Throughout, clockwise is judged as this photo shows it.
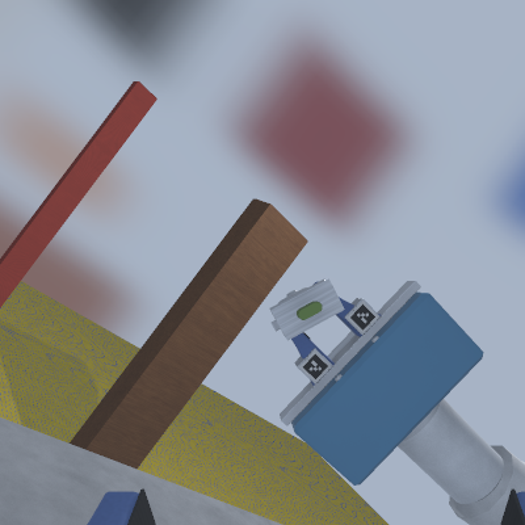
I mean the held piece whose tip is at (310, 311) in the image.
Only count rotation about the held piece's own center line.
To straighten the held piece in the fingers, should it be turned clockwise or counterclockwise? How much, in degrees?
counterclockwise, 17.7°
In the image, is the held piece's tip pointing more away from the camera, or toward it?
toward
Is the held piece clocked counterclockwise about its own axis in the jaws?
no
